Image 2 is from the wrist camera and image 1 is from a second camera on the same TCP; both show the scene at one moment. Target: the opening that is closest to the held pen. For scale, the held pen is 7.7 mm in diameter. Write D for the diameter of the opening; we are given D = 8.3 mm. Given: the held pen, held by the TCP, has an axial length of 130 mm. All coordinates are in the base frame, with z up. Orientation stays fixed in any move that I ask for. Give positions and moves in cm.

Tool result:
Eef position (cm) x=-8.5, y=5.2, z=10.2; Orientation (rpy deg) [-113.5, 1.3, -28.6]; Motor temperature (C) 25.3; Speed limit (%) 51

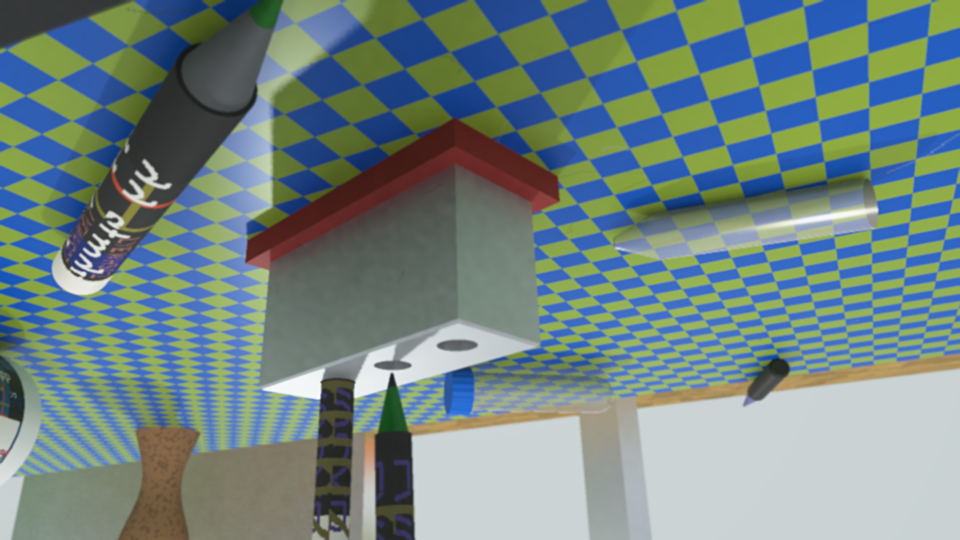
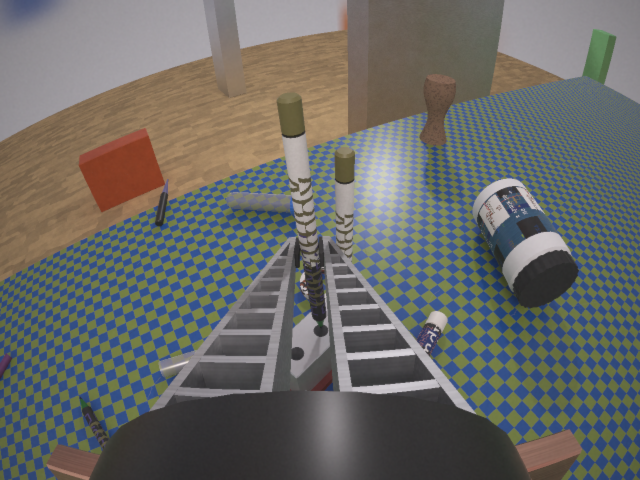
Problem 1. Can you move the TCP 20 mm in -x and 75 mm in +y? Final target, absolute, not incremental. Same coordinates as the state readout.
x=-10.5, y=12.7, z=10.2
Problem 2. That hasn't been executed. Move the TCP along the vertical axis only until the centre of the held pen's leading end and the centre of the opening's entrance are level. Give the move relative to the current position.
x=0.0, y=0.0, z=-0.1
